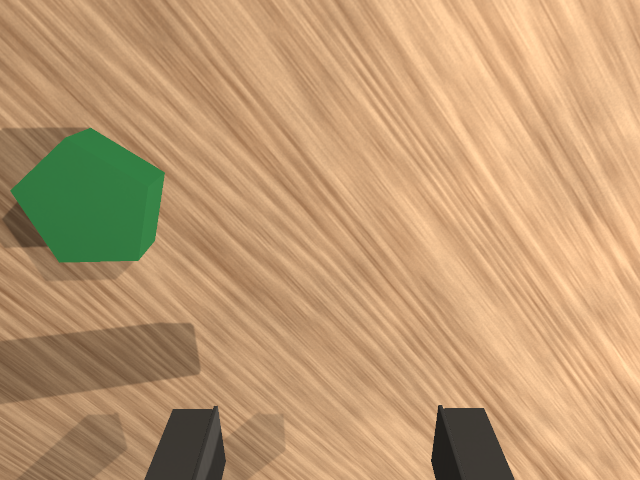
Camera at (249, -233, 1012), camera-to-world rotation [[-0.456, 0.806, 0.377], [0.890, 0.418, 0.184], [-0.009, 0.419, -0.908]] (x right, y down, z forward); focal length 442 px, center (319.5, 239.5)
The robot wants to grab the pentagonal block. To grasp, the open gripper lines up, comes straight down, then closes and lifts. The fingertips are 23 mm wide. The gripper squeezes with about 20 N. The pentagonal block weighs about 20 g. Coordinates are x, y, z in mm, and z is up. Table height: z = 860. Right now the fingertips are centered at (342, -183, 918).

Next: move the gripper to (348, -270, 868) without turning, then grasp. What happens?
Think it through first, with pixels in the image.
Open fingertips: (22, 251) and (191, 250)
Their height above the table: 8 mm
Way in: clear.
The fingers overlap it by 8 mm from their tips.
Width at the pads: 34 mm
Once gripped, the pads press on it about 20° from head-on.
Weight: about 20 g
Center of mass: (96, 201), 15 mm horizontally from the middle of where it's gripped
The pads can hold that.
Answer: It's held firmly, and lifts cleanly.
